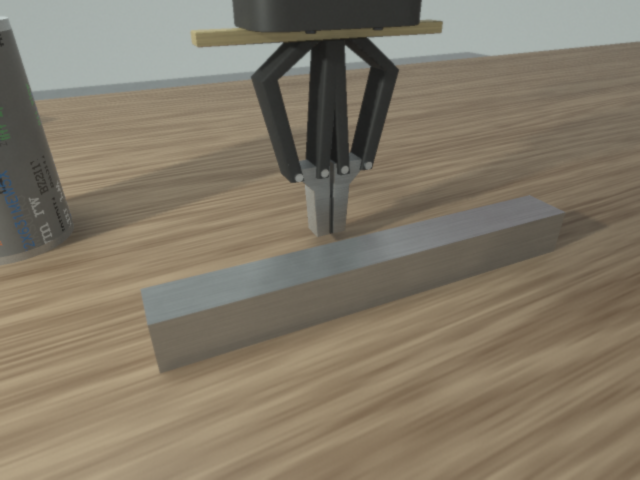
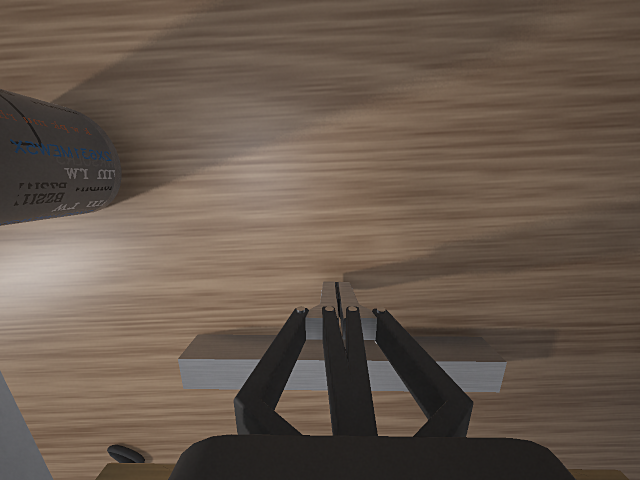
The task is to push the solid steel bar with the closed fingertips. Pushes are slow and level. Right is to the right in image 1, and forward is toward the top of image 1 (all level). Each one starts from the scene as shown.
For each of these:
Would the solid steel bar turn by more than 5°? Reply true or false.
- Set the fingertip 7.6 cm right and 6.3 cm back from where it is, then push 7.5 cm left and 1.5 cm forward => false
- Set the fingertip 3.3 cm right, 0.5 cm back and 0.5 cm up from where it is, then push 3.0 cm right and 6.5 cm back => true
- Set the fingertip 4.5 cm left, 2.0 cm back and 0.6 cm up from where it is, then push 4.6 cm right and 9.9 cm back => true
